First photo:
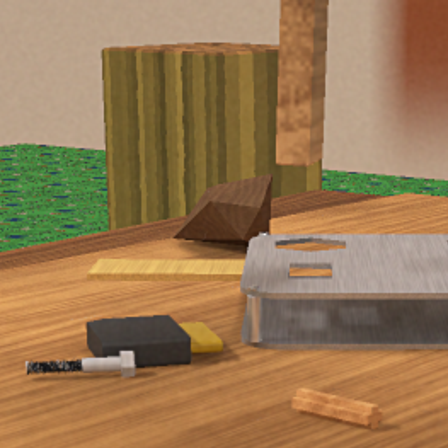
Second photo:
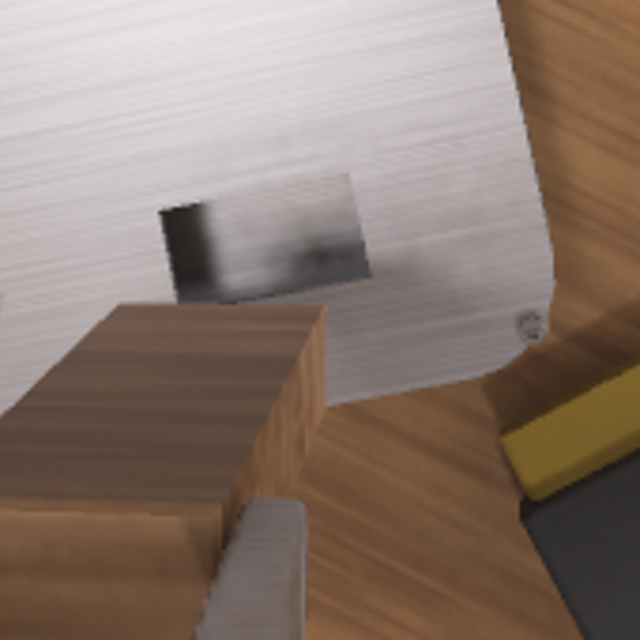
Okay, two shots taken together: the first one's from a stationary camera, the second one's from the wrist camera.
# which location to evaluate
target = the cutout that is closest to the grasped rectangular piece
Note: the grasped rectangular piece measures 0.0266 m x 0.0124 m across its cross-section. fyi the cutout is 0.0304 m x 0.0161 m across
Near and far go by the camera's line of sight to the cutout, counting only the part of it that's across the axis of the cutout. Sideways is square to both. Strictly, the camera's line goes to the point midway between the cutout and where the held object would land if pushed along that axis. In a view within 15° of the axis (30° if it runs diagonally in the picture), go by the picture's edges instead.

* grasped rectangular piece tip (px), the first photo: [299, 162]
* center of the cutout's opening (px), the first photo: [310, 270]
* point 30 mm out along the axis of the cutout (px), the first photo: [310, 191]
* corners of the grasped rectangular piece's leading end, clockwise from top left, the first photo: [277, 164], [291, 158], [320, 160], [307, 166]
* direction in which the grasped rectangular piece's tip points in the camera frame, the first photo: [-0.05, 0.97, 0.25]
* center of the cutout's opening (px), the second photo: [264, 243]
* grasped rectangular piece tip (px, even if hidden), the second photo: [222, 352]
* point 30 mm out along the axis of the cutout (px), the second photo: [232, 298]
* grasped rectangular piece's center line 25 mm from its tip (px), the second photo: [180, 413]
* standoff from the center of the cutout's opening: 4.06 cm
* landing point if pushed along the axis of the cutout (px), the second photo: [267, 269]
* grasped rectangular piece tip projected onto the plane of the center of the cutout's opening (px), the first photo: [300, 270]
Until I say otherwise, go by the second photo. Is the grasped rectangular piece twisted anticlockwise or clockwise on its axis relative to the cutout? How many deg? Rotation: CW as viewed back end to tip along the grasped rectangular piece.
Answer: 11° clockwise
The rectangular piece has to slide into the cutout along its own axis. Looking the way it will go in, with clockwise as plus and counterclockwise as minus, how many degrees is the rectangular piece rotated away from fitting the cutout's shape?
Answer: +11°
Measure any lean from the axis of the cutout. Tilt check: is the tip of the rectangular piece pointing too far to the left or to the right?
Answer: right
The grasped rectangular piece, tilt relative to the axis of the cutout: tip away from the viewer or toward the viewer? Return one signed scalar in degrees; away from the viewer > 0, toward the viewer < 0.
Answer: 1
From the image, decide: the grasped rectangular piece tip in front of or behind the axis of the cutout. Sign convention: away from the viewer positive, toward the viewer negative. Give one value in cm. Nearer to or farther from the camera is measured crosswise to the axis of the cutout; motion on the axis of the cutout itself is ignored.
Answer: 0.32
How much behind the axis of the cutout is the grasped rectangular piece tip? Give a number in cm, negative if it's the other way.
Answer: 0.32
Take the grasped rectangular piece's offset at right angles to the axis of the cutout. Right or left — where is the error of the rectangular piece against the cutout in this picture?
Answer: Right
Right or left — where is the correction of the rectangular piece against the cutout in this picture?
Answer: Left
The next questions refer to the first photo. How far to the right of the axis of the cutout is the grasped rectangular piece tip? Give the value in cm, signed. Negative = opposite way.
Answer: -0.39
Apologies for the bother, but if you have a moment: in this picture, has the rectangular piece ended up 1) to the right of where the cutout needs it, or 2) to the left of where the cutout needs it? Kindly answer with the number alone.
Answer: 2
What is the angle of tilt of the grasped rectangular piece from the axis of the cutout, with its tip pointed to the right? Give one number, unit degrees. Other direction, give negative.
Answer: -2
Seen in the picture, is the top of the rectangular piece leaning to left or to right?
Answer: right
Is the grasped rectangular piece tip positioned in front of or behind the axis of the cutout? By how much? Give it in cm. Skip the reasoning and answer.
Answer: 0.04 cm behind
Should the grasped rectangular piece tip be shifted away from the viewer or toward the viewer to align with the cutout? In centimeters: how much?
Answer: 0.04 cm toward
